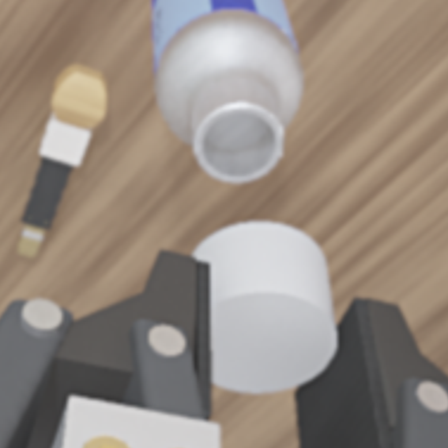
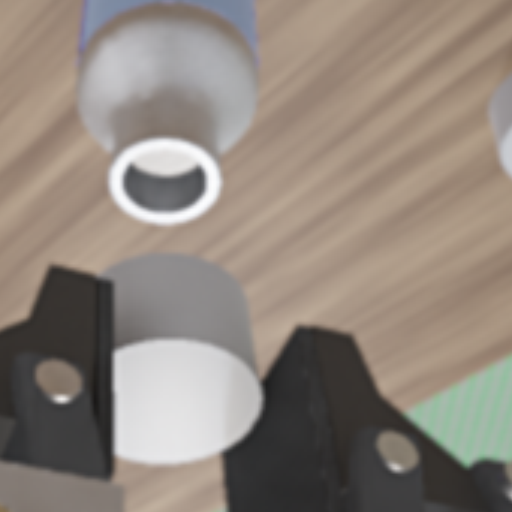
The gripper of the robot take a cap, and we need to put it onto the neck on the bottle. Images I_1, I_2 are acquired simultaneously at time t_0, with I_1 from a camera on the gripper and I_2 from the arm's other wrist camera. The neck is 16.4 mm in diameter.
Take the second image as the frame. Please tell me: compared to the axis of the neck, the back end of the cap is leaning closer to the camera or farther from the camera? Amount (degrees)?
Closer, 4°
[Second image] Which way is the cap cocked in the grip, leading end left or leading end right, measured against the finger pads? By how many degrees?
0°
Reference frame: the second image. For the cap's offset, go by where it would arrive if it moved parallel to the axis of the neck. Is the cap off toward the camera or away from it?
toward
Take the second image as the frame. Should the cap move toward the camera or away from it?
away
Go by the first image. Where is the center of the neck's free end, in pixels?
[239, 145]
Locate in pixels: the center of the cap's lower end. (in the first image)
[256, 274]
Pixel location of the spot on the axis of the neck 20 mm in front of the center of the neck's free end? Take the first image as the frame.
[250, 210]
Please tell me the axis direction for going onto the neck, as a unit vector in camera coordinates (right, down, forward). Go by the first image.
[-0.06, -0.67, 0.74]
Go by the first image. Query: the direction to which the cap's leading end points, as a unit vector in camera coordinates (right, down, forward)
[0.00, -0.72, 0.70]
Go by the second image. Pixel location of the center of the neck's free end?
[164, 182]
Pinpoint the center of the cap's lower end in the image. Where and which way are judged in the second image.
[161, 316]
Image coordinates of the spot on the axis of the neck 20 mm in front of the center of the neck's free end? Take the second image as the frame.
[162, 281]
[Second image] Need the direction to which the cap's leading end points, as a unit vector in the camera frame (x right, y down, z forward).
[0.00, -0.72, 0.70]
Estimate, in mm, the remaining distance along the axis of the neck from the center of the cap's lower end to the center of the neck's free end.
30.6 mm
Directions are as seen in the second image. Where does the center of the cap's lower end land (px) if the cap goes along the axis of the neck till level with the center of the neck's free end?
[165, 157]
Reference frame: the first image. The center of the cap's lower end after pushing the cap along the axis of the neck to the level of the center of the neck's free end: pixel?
[239, 168]
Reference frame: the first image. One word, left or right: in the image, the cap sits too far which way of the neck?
left
